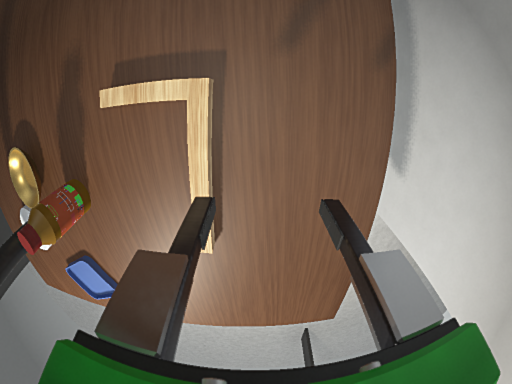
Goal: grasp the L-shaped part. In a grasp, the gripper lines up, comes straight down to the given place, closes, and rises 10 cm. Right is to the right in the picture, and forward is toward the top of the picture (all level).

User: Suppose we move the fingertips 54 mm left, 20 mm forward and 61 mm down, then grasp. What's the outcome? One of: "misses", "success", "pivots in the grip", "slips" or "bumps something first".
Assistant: success

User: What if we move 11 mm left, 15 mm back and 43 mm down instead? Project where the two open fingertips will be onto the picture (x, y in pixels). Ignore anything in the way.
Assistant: [212, 192] and [289, 194]

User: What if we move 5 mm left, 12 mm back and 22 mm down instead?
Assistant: [215, 203] and [302, 204]

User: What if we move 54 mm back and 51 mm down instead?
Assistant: [230, 226] and [295, 227]

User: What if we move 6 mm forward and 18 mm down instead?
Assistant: [219, 181] and [313, 184]
